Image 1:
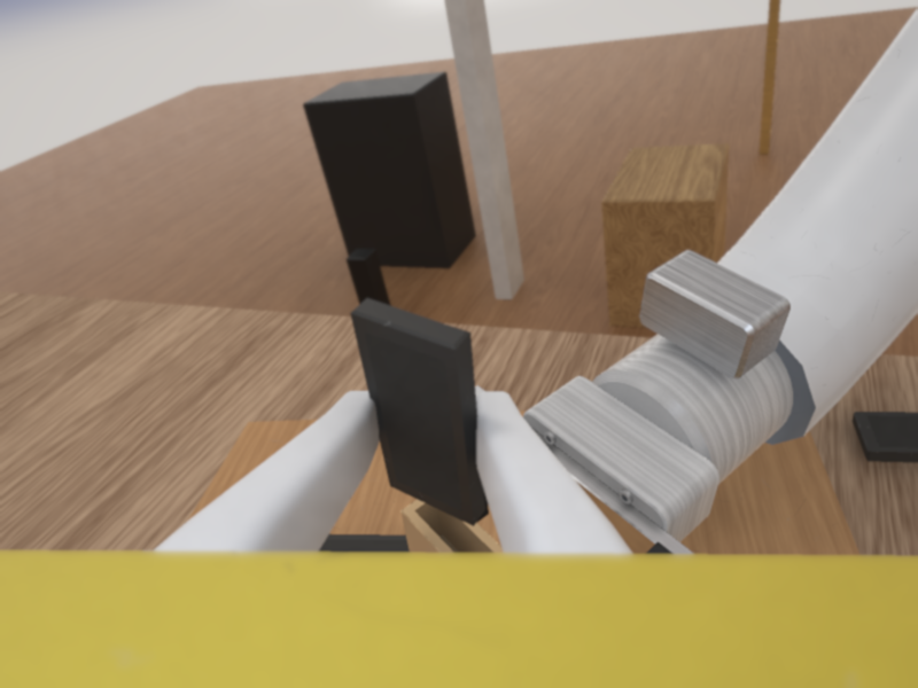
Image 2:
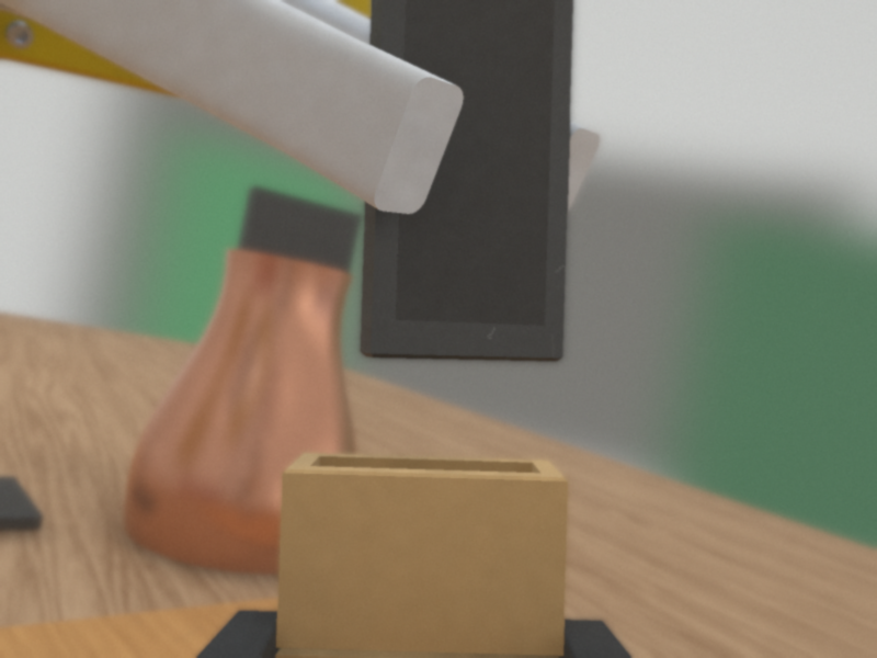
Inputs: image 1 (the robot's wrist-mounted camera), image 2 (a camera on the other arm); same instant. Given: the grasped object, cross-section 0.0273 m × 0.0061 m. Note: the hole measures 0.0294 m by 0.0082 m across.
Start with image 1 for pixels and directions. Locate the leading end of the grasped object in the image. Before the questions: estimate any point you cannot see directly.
(436, 498)

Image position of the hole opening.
(456, 534)

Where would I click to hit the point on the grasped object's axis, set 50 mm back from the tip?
(415, 364)

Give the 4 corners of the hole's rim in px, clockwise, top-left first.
(414, 510), (436, 495), (501, 560), (478, 578)

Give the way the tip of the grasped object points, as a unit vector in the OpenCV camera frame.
[0.07, 0.76, 0.65]

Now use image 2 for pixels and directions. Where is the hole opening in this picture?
(426, 464)

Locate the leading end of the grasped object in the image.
(462, 360)

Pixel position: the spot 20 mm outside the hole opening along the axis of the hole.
(430, 313)

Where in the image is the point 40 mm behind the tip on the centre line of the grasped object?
(472, 65)

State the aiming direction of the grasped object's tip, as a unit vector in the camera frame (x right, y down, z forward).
[-0.03, 1.00, -0.01]

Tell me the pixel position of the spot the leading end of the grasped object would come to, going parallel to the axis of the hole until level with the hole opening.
(459, 462)

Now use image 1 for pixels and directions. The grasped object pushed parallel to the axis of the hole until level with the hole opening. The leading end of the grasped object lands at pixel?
(441, 528)

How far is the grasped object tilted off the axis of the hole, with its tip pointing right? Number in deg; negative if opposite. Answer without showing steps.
0

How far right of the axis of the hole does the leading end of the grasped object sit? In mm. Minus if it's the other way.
-3.9

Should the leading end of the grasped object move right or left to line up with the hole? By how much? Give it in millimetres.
right, 3.9 mm

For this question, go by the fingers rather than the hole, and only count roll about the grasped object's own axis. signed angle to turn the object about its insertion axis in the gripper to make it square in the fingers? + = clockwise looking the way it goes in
-31°

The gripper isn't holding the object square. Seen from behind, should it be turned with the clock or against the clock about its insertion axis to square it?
It should be turned against the clock.

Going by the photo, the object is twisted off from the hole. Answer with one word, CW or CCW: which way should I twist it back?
CW

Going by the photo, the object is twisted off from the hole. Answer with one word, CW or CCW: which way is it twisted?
CCW

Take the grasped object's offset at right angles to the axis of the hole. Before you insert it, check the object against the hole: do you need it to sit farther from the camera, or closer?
Closer
